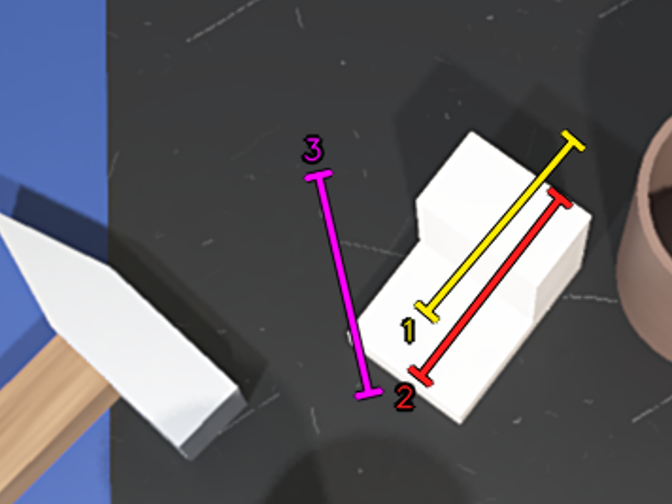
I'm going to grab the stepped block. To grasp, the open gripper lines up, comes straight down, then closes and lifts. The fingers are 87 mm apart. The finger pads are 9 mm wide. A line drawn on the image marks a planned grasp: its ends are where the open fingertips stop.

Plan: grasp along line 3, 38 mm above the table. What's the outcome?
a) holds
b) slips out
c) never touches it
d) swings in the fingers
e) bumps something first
c
